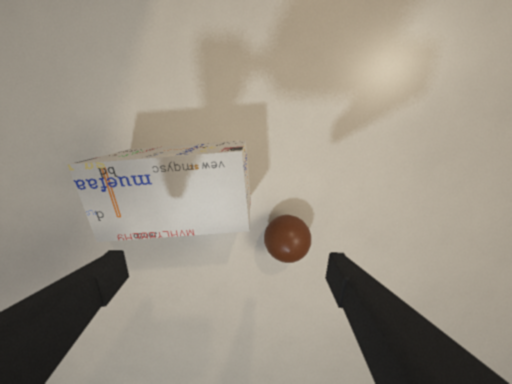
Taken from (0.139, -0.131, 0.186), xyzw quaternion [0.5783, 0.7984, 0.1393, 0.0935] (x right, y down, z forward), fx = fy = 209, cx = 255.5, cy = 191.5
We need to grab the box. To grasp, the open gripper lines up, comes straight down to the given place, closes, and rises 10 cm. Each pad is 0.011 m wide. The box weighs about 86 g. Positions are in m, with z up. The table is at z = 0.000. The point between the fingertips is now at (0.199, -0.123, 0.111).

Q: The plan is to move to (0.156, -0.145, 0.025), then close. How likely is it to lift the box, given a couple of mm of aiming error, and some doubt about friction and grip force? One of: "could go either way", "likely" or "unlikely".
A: unlikely
